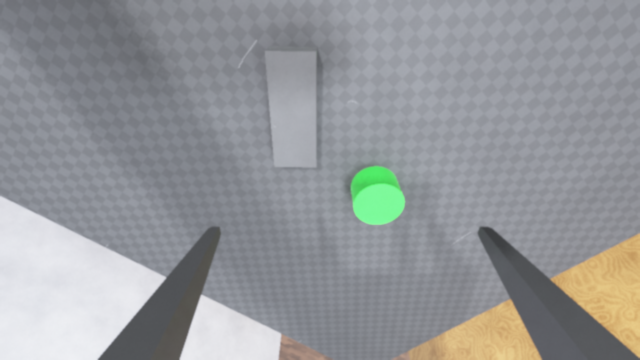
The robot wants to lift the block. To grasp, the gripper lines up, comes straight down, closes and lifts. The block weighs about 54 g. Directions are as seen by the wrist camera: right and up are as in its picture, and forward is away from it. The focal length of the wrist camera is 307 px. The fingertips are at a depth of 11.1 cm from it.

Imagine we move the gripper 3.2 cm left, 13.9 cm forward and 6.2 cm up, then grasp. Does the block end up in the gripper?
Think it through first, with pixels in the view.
Open fingertips: [236, 126] and [350, 126]
Their height above the table: 0.5 cm
Way in: clear.
The fingers overlap it by 1.4 cm from their tips.
Width at the pads: 3.4 cm
Once gripped, the pads press on it head-on.
Weight: about 54 g
Center of mass: [294, 110], 1.5 cm horizontally from the middle of where it's gripped
The pads can hold that.
Answer: Yes

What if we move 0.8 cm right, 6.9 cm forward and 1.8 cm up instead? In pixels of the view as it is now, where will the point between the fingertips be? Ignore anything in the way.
[351, 179]

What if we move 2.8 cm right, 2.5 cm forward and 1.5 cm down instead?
[408, 254]
